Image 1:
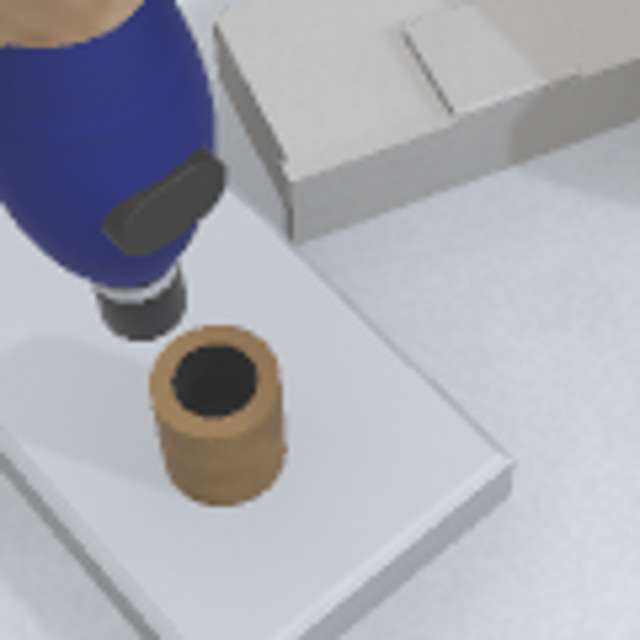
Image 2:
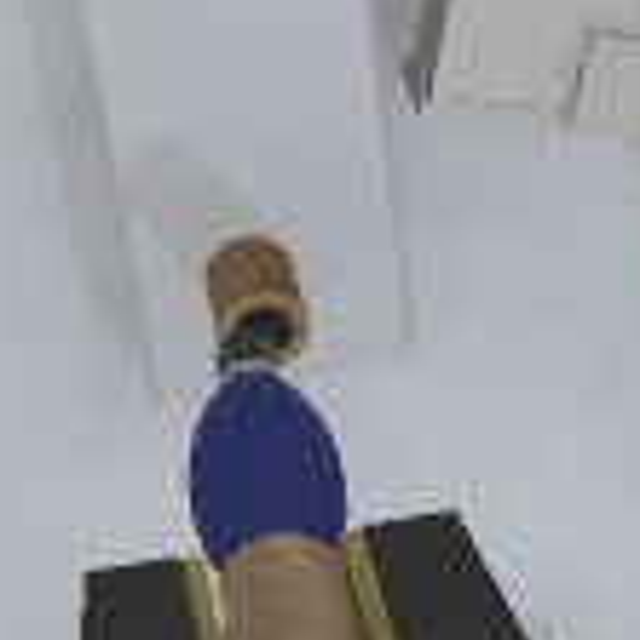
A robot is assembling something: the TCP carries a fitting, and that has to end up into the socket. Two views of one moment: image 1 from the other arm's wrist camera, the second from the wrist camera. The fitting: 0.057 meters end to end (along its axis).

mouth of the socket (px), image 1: (215, 380)
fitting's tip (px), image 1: (144, 305)
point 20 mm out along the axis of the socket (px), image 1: (190, 207)
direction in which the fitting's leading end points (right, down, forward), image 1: [0.00, 0.58, 0.82]
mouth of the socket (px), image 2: (263, 332)
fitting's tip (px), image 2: (245, 352)
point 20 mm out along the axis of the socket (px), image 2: (295, 459)
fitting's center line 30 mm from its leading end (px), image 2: (278, 565)
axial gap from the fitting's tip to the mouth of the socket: 7.6 mm
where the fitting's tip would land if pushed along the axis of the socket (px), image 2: (234, 306)
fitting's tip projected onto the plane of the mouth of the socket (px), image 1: (156, 366)

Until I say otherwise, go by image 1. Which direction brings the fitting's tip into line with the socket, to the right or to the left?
right

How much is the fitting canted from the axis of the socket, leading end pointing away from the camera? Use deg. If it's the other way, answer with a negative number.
+1

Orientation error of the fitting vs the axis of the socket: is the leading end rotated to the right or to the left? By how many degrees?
right, 2°

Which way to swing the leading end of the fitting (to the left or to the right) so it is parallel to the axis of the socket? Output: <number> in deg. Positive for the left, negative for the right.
+2

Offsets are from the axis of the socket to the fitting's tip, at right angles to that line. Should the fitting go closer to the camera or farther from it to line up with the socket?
Closer

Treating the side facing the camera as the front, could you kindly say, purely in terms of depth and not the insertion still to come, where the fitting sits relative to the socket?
Behind it
